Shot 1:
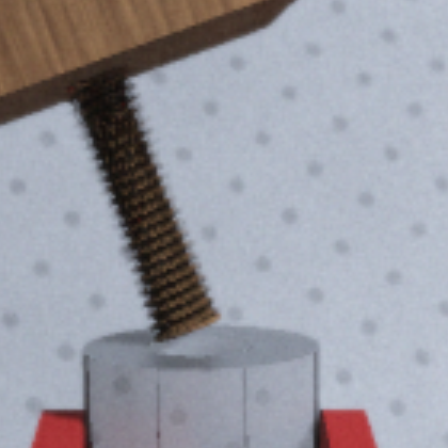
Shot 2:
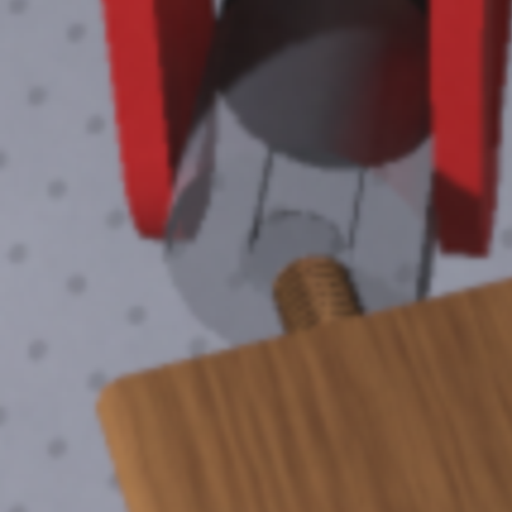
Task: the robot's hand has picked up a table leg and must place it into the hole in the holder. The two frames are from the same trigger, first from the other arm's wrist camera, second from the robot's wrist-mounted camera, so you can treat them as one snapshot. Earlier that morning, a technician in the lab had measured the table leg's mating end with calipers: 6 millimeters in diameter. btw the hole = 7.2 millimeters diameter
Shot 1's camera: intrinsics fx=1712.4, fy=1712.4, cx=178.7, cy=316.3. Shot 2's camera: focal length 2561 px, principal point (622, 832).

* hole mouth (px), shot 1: (200, 346)
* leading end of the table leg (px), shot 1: (188, 330)
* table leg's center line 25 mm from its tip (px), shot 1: (80, 36)
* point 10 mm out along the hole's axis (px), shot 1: (198, 221)
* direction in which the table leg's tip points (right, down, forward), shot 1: [0.35, 0.94, 0.08]
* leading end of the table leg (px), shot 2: (311, 285)
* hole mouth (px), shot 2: (298, 260)
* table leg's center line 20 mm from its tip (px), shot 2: (380, 483)
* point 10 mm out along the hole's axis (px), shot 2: (282, 350)
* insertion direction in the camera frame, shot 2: [0.03, -0.76, 0.65]
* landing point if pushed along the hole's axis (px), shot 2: (313, 276)
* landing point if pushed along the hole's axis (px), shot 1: (188, 343)
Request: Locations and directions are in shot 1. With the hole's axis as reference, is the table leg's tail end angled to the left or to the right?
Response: left
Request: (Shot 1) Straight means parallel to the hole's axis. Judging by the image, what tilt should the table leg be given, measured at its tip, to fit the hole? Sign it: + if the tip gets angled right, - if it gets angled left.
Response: -19°
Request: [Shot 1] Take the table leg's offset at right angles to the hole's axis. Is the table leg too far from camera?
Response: Yes
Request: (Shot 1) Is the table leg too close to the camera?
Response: No.
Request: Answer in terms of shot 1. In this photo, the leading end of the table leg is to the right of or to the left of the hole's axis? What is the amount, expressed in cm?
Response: left, 0.1 cm
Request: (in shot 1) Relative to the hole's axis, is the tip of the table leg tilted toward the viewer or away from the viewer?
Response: toward
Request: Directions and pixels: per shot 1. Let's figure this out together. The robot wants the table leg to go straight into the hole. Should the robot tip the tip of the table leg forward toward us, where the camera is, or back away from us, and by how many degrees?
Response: Back away from us, 5 degrees.
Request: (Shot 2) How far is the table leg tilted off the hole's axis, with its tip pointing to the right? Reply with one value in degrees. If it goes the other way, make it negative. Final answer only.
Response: -20
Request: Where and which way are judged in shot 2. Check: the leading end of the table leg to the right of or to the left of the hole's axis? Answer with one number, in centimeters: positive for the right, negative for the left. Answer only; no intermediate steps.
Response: 0.1
